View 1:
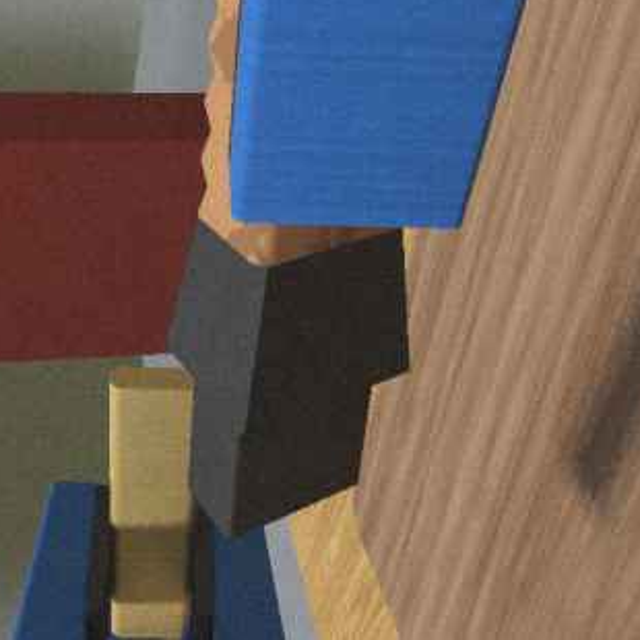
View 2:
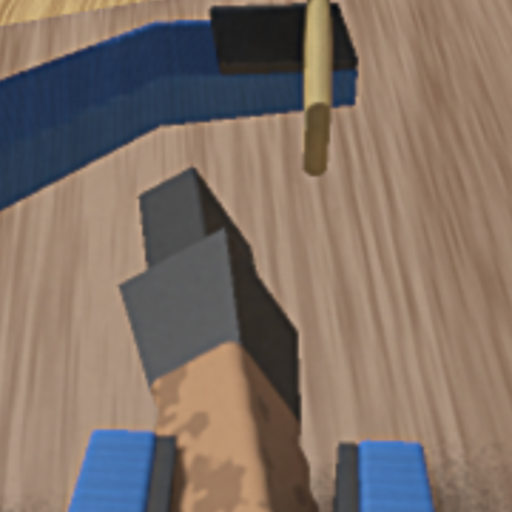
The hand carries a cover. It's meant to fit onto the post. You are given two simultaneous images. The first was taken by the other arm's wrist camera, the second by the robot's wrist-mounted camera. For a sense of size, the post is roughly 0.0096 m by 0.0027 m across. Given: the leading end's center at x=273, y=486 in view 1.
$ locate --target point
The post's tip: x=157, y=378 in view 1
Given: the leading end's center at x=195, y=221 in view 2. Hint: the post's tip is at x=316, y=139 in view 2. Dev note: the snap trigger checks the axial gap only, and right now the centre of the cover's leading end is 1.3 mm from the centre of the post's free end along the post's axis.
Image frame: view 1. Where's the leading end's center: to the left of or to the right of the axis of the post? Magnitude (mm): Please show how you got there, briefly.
Leading end at x=273, y=486, post at x=157, y=378
Gap along the axis ≈ 1.3 mm
Pushed straight on, it lands at x=272, y=495
Its miss has a component of 123.2 px to the right
Scale that way ≈ 10.68 px/mm
Offset = 123.2 / 10.68 = 11.5 mm
Answer: right, 11.5 mm
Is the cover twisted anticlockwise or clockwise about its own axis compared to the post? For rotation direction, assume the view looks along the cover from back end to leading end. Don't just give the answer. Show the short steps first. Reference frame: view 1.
Across its leading end, its midline runs from x=206, y=515 to x=335, y=459
Matched to the post, that would run from x=194, y=483 to x=352, y=488
So it's rolled about 30° anticlockwise
Answer: anticlockwise
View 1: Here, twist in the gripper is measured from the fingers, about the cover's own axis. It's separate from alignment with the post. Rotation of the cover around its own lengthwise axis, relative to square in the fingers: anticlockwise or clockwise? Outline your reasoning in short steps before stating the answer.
Across its leading end, its midline runs from x=206, y=515 to x=335, y=459
Square in the fingers, that would run from x=194, y=483 to x=352, y=488
So it's rolled about 30° anticlockwise
Answer: anticlockwise
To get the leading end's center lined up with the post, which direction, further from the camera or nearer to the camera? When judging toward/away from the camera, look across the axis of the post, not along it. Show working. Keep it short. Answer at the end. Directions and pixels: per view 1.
View 1: leading end at x=273, y=486, post at x=157, y=378
View 2: leading end at x=195, y=221, post at x=316, y=139
Let g be the gap along the axis, d the offset away from view 1's camera, and s the offset to the right in view 1
s ≈ 11.5 mm
In view 1 it looks -8.9 mm out along the axis: 0.64 g + 0.76 d - 0.07 s = -8.9
In view 2 it looks -13.2 mm across the axis (right is positive): 0.99 d - 0.13 s = -13.2
Solving: g = 1.4 mm, d = -11.8 mm
Answer: further
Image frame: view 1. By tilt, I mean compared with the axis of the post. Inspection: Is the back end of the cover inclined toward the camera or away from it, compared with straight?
The back end is inclined 11° away from the camera.
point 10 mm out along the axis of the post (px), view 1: x=159, y=306
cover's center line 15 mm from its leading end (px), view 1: x=287, y=345
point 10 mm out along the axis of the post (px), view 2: x=316, y=197
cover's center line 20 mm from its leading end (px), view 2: x=218, y=353
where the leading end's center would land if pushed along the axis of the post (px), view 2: x=196, y=213
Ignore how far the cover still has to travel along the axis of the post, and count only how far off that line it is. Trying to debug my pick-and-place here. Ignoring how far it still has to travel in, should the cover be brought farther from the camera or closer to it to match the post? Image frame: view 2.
Closer
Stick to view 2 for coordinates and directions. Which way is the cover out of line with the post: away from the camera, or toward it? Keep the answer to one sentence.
It is out of line away from the camera.
